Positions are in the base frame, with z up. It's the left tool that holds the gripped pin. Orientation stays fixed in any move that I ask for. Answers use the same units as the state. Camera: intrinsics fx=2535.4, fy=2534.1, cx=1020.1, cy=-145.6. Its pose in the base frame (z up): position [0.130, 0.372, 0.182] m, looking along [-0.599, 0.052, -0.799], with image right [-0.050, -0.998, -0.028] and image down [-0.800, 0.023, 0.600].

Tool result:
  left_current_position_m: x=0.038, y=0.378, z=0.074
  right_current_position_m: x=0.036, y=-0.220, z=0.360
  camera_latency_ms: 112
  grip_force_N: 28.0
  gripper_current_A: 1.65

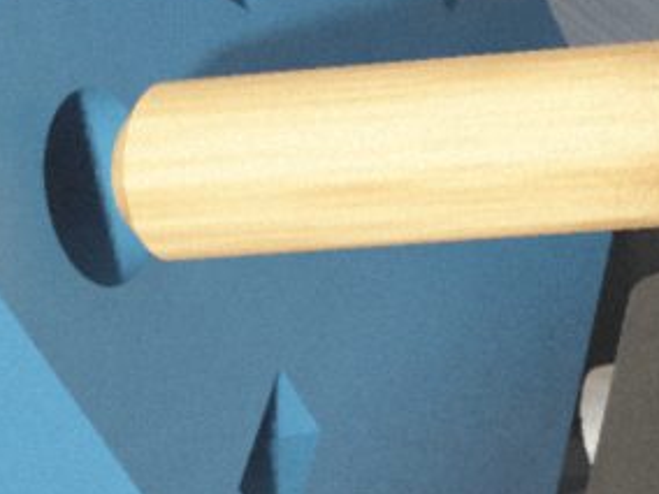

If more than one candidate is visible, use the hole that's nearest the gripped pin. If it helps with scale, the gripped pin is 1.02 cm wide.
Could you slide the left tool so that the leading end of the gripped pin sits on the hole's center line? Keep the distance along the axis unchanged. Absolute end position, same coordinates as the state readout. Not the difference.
x=0.038, y=0.378, z=0.074
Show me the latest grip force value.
28.0 N
